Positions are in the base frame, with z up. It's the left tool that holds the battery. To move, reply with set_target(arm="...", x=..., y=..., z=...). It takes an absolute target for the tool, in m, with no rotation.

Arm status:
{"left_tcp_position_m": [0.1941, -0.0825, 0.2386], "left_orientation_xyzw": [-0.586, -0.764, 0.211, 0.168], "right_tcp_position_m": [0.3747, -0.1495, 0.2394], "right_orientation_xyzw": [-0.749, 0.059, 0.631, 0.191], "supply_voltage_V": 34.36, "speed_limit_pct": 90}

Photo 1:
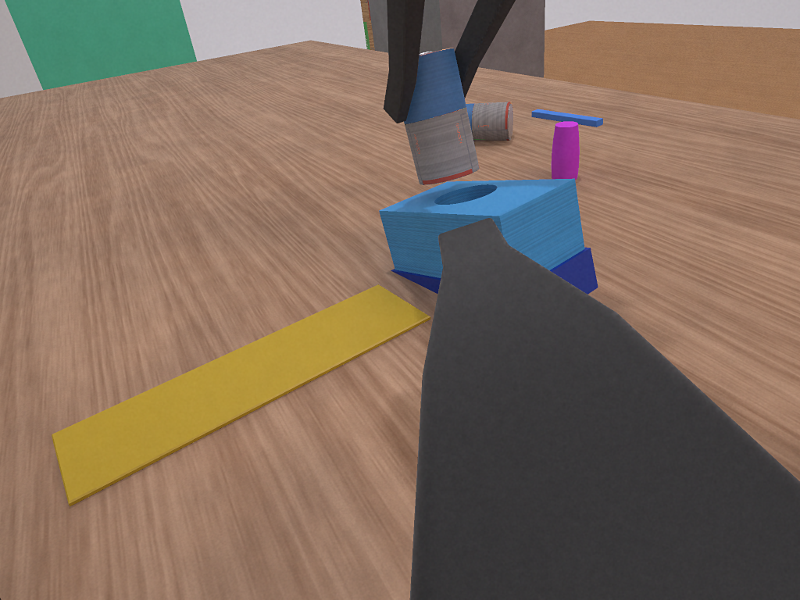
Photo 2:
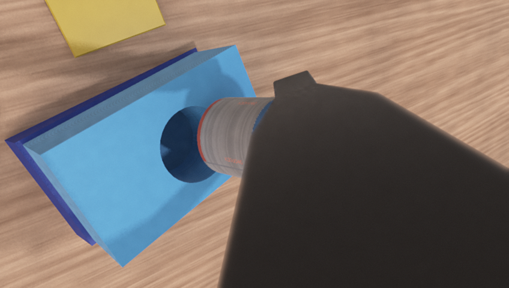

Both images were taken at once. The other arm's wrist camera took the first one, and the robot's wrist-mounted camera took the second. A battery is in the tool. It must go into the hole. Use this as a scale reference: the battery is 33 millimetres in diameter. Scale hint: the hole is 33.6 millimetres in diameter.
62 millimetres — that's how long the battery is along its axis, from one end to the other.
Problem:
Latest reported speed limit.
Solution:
90%
